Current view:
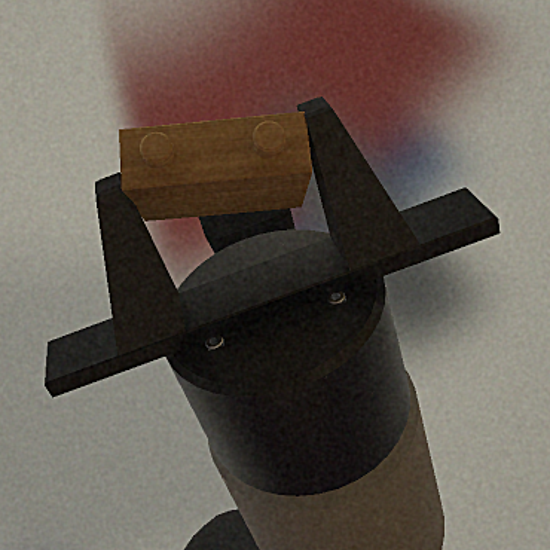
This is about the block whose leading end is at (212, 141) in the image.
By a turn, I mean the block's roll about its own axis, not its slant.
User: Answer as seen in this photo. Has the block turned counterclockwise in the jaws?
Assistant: No
